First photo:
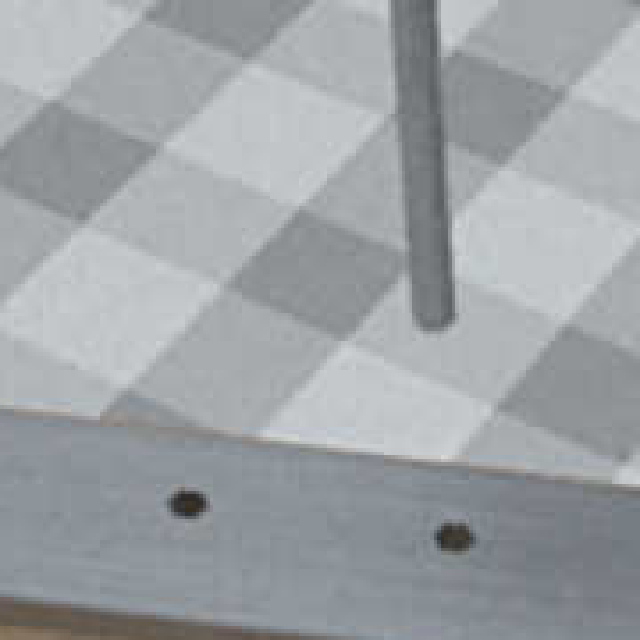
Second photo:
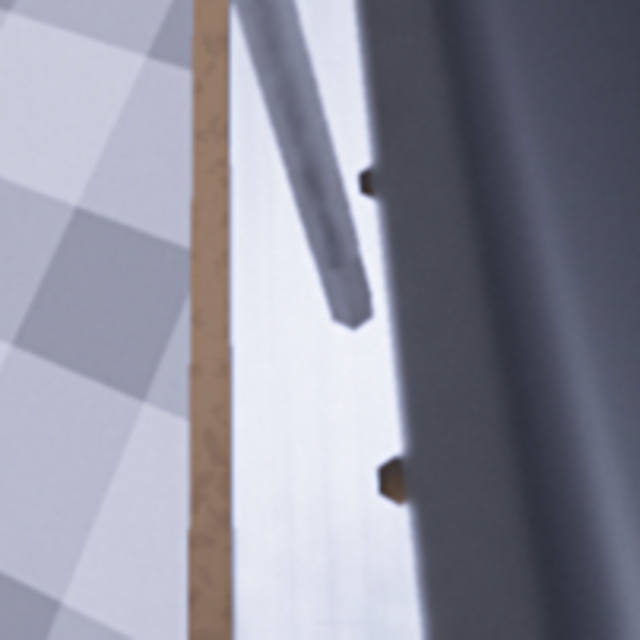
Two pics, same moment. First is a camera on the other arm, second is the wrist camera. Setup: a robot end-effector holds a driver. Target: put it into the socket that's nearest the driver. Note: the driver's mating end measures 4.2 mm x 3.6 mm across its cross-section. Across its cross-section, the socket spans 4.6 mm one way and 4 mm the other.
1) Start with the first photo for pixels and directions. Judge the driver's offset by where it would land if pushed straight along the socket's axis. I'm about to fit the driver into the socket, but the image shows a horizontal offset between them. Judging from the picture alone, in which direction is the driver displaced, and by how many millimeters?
Left, 3.4 mm.
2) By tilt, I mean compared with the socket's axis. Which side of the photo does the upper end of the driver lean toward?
The left.
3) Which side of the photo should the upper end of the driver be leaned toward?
The right.
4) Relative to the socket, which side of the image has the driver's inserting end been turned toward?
Right
